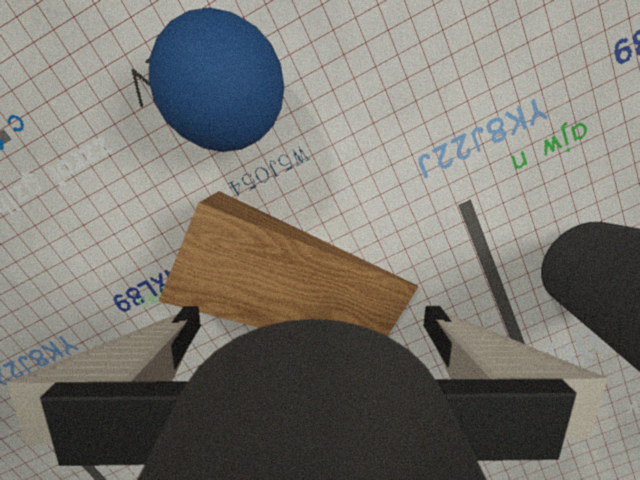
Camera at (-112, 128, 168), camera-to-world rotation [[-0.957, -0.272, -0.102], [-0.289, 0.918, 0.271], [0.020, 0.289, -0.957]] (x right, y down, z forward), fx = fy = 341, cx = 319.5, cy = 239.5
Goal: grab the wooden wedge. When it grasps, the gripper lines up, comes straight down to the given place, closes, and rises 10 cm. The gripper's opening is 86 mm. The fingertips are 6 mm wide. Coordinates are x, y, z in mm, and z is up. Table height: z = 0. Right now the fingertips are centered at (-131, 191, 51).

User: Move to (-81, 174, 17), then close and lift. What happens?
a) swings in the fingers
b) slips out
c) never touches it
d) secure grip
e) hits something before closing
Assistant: b

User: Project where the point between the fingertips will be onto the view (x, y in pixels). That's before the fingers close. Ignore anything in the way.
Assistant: (218, 219)

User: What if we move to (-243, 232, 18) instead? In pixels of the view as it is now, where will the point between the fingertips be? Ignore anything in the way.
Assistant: (490, 402)

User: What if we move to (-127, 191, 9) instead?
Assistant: (306, 272)

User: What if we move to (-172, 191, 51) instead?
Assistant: (411, 341)

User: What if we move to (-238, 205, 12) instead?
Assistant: (498, 352)

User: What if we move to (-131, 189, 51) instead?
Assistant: (314, 310)

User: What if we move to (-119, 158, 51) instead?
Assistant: (308, 228)

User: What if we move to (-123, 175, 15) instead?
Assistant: (306, 243)

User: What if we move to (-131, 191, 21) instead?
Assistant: (312, 284)
